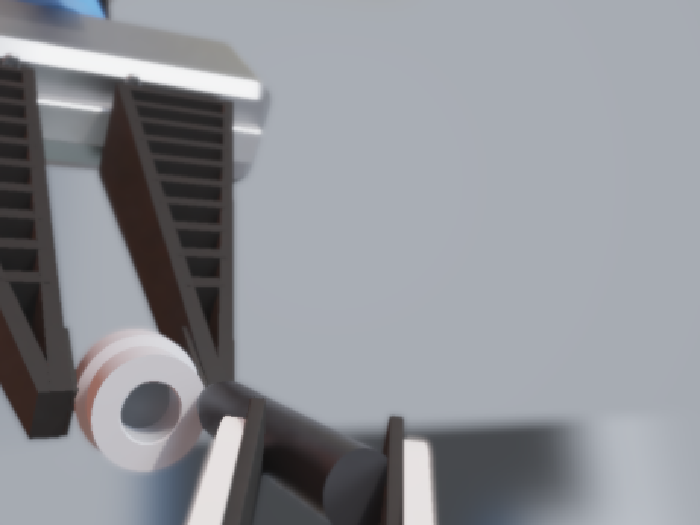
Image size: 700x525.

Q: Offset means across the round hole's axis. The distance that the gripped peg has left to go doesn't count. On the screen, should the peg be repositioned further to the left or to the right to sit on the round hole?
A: It should be repositioned further to the left.
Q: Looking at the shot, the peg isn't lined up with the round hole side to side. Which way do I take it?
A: Left
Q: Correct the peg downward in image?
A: Yes
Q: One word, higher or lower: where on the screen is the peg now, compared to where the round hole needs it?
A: higher
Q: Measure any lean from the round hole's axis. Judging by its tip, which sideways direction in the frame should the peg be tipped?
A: Right
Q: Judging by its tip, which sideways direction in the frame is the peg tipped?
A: Left
